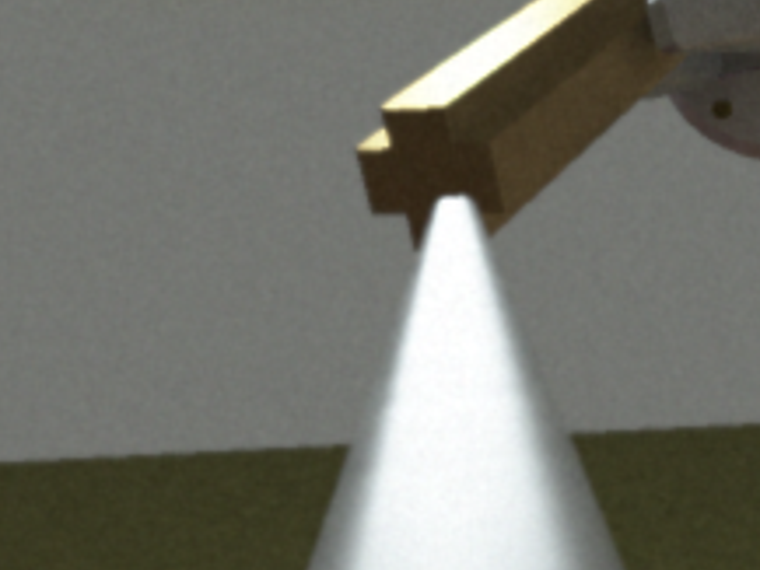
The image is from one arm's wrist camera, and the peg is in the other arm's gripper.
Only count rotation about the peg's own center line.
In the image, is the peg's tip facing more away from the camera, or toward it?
Toward
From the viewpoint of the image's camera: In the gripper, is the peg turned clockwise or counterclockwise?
Clockwise
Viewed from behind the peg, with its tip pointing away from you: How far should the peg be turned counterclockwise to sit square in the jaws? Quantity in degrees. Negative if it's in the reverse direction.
-10
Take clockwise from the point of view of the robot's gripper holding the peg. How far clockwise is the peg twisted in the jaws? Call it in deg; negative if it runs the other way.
-10
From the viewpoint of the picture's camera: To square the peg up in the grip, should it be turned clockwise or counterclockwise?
Counterclockwise
